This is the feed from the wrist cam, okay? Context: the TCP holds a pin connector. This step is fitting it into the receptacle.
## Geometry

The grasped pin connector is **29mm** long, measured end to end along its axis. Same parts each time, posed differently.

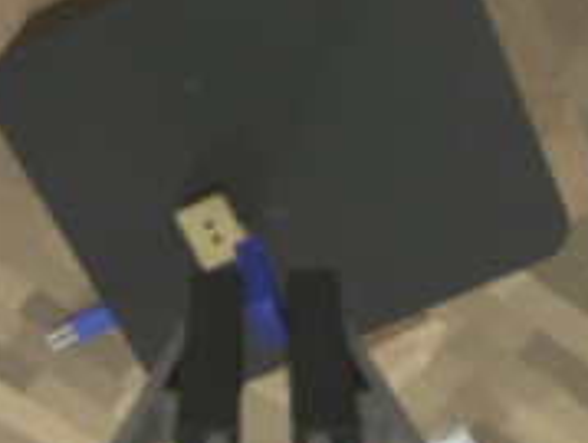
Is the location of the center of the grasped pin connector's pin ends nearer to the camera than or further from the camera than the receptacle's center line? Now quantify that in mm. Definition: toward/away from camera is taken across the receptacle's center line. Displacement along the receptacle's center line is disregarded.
0 mm

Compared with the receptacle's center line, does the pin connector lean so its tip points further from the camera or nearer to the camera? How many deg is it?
2° further

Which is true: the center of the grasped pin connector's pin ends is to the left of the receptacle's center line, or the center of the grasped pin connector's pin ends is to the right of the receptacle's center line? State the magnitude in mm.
5 mm right

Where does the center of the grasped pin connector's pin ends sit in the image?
(246,237)

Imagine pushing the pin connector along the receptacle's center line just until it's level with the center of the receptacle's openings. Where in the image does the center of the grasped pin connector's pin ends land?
(247,231)

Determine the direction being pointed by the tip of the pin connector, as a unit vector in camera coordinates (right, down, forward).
[-0.09, -0.39, 0.92]

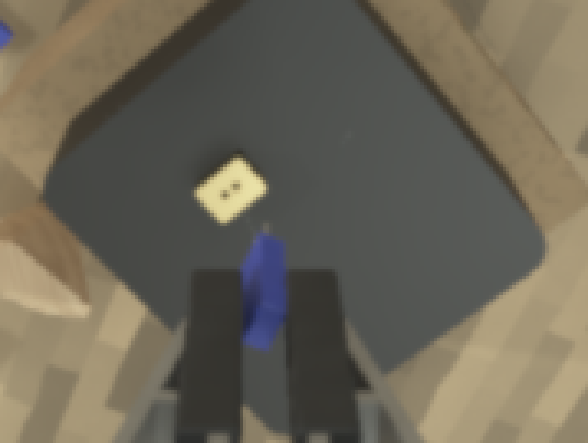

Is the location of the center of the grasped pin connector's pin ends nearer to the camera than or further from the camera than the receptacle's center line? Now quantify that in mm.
5 mm nearer

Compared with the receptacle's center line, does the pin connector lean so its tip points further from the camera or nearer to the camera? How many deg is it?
0°

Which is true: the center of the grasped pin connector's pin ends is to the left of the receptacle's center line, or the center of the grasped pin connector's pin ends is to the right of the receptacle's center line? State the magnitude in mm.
5 mm right

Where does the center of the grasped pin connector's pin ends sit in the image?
(261,232)

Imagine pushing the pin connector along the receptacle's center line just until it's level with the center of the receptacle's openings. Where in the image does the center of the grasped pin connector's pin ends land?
(260,162)

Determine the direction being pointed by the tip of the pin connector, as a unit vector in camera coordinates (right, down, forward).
[0.01, -0.42, 0.91]

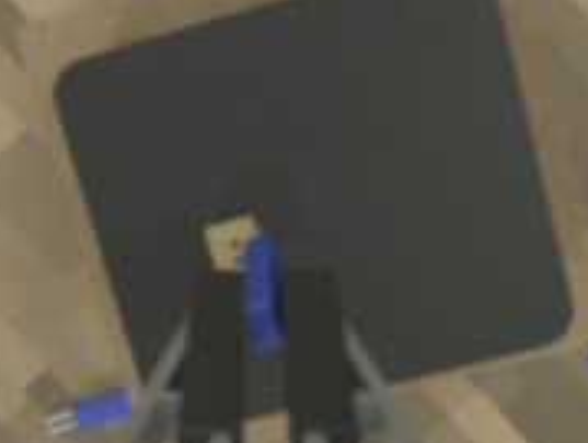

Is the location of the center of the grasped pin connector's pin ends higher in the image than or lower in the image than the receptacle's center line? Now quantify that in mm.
5 mm higher

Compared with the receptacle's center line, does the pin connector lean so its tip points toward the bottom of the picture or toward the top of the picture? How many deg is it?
15° up

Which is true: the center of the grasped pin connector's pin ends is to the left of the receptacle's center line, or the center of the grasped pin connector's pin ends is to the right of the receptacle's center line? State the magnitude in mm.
5 mm right

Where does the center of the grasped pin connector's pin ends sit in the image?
(262,232)

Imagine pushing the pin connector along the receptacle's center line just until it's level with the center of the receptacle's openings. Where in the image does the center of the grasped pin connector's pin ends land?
(266,221)

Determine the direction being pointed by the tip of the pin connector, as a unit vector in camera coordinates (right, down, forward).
[0.01, -0.42, 0.91]

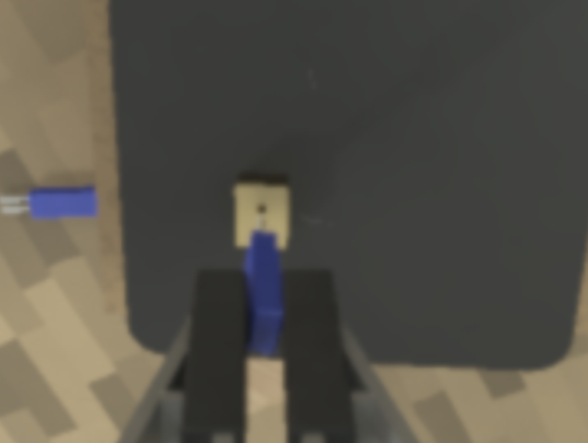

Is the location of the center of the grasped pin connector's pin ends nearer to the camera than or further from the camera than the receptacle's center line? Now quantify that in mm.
0 mm

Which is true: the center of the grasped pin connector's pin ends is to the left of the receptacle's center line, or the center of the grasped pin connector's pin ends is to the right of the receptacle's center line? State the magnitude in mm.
0 mm

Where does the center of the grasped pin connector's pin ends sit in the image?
(259,225)

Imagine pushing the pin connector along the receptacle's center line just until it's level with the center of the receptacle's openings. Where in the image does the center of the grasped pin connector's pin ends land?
(260,217)

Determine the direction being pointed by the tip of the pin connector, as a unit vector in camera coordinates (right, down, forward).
[-0.01, -0.48, 0.88]

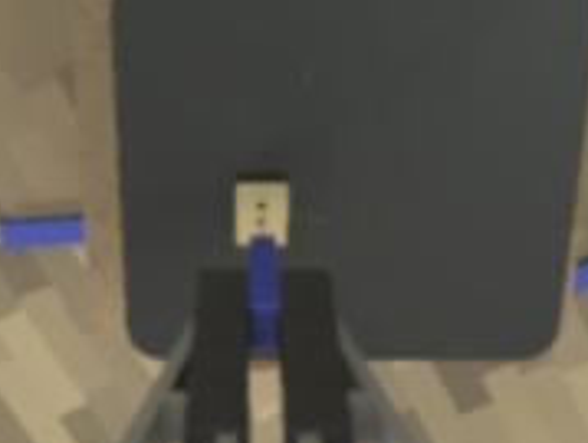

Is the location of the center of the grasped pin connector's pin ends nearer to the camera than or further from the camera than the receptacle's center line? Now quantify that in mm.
0 mm

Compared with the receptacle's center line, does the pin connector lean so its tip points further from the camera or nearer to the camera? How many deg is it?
0°

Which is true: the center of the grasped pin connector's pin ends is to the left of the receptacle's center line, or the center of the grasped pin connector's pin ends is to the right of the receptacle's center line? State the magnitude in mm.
0 mm

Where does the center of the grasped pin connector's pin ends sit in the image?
(262,232)

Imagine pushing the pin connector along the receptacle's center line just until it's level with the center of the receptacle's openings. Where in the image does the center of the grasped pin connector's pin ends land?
(261,214)

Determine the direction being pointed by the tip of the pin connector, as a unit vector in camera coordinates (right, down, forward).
[0.01, -0.42, 0.91]

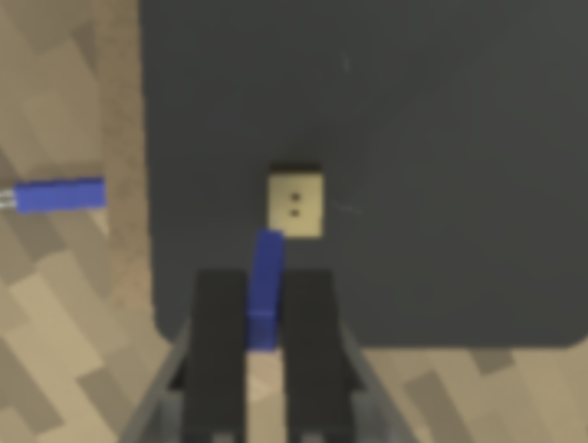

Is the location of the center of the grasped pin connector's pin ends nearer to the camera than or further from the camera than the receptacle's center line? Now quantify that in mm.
2 mm further

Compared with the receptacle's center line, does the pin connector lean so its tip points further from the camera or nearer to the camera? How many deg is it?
0°

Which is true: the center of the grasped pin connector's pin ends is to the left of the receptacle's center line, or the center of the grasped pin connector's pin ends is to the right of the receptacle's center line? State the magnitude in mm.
3 mm left

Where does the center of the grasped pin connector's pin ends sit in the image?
(274,222)

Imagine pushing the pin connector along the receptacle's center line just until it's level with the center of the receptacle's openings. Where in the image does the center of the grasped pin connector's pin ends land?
(274,218)

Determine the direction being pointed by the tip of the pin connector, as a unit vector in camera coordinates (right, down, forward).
[0.09, -0.50, 0.86]

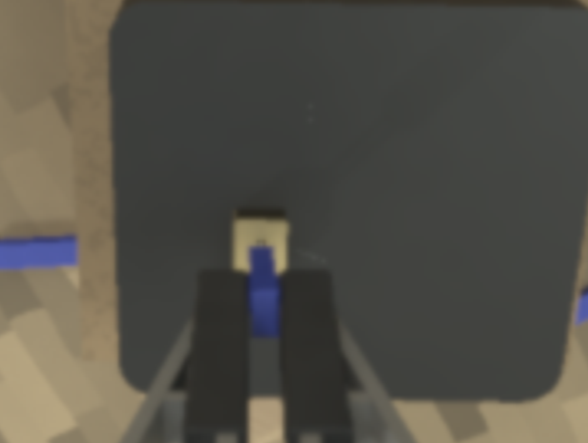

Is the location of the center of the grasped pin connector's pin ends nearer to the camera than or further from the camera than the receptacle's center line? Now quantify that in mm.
0 mm

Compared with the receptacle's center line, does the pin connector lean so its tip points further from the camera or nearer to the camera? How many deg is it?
9° further

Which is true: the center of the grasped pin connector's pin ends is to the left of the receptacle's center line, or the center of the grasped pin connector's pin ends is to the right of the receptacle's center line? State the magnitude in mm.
0 mm

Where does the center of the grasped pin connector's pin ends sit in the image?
(260,252)

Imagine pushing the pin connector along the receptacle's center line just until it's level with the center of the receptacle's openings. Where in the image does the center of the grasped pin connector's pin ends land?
(260,251)

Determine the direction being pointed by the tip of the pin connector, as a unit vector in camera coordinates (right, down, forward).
[0.00, -0.27, 0.96]

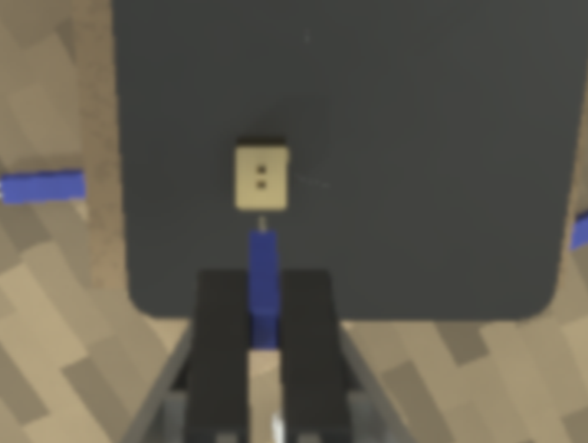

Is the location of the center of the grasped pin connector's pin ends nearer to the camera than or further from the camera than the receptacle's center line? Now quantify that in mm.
3 mm further

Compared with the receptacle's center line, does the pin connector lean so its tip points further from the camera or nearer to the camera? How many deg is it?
0°

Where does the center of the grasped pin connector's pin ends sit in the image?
(262,226)

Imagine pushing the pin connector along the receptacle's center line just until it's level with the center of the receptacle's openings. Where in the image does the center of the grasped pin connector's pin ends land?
(261,196)

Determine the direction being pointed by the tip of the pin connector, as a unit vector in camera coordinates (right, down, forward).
[0.01, -0.47, 0.88]
